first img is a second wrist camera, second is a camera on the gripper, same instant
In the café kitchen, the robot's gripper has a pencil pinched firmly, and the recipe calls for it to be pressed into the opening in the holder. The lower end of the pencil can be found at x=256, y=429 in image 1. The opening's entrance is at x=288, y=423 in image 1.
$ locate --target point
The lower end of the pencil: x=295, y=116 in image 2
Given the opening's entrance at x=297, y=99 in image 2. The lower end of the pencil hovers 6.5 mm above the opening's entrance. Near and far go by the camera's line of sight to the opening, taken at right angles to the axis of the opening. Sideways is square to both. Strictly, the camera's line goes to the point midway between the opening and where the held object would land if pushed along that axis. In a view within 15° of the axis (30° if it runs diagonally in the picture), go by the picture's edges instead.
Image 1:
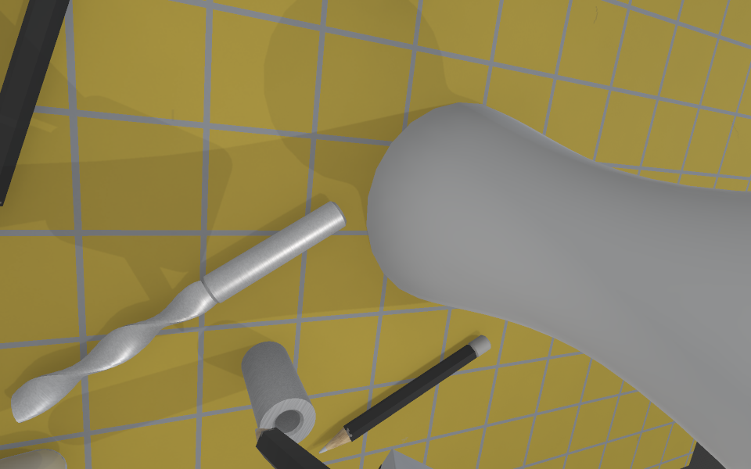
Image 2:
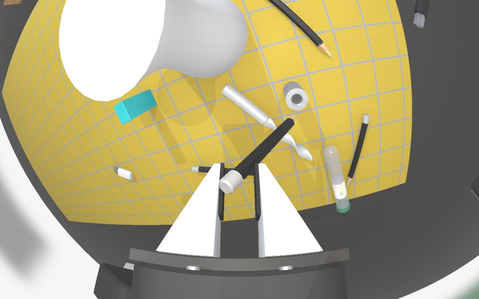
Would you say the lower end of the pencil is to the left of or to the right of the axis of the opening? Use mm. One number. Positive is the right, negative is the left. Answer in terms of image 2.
-7
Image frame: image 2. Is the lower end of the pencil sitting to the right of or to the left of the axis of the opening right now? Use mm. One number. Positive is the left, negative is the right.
7
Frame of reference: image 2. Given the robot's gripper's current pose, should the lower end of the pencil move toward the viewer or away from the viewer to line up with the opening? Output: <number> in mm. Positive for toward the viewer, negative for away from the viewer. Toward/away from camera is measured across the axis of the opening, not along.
12
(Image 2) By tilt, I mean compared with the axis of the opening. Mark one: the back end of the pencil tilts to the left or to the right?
left
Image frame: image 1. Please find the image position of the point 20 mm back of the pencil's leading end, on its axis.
x=274, y=446
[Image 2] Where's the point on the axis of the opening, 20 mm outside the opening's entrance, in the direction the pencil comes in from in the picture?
x=300, y=105
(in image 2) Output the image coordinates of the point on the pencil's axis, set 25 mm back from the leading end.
x=285, y=126
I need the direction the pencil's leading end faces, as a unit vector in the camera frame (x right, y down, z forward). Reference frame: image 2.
[0.54, -0.46, 0.70]
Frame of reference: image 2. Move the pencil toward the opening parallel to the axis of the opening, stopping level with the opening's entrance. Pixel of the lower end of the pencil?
x=294, y=113
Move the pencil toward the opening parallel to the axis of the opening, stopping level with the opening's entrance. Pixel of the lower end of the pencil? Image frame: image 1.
x=252, y=417
